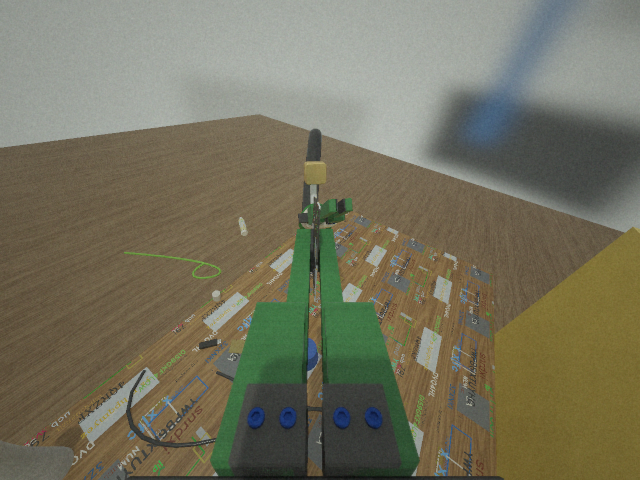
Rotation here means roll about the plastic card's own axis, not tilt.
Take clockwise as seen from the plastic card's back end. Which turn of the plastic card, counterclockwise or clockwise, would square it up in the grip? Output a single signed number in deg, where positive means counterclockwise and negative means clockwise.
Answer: +3

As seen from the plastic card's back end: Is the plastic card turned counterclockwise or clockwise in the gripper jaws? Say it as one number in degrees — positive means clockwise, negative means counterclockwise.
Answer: +3
